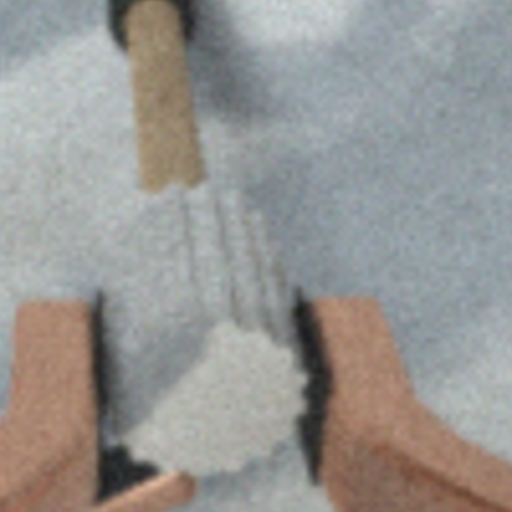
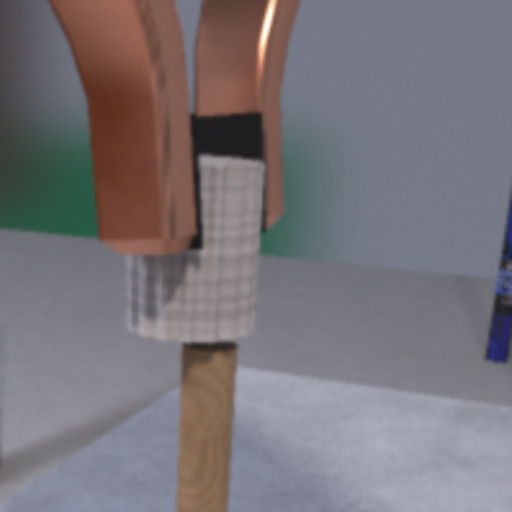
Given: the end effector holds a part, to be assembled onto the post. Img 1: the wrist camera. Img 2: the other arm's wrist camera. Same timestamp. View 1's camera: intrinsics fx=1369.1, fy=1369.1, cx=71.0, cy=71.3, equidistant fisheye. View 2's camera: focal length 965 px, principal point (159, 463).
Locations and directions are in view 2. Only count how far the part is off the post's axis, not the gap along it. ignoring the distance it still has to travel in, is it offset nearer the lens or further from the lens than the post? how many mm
further from the lens, 1.5 mm
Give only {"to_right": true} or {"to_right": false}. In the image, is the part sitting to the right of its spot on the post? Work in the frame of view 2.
{"to_right": false}
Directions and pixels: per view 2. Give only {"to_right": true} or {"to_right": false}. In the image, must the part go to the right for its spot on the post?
{"to_right": true}
